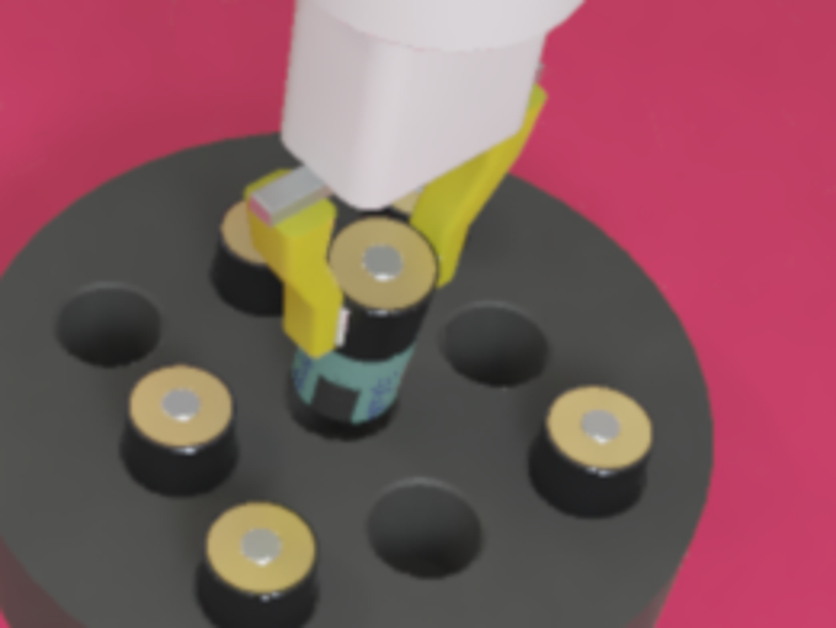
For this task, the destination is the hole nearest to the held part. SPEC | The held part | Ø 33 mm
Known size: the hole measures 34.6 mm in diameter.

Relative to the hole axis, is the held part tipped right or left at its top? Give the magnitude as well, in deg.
5.2° right
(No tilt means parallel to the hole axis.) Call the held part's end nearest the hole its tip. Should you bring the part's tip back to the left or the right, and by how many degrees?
The right, 5.2°
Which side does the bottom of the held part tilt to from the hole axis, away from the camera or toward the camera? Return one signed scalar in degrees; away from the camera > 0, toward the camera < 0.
8.7
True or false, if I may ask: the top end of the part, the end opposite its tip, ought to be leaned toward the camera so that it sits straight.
False
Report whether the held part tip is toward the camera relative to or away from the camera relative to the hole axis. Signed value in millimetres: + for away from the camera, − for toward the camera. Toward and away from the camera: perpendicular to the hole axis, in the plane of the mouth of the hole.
0.5
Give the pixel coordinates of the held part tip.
x=345, y=375
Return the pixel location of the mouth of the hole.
x=341, y=395
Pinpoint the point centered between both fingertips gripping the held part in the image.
x=368, y=301
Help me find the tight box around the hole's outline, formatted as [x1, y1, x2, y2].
[286, 353, 396, 438]
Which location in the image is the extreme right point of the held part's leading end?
x=398, y=385
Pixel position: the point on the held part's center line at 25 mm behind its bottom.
x=359, y=332
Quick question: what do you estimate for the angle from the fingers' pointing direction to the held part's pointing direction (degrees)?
8.5
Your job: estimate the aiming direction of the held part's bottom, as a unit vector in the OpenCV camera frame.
[-0.08, 0.43, 0.90]
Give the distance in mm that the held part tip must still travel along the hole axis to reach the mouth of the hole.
9.2 mm
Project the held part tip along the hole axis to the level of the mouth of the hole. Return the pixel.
x=342, y=394
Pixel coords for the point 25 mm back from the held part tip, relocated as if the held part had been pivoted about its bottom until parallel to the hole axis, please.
x=353, y=320
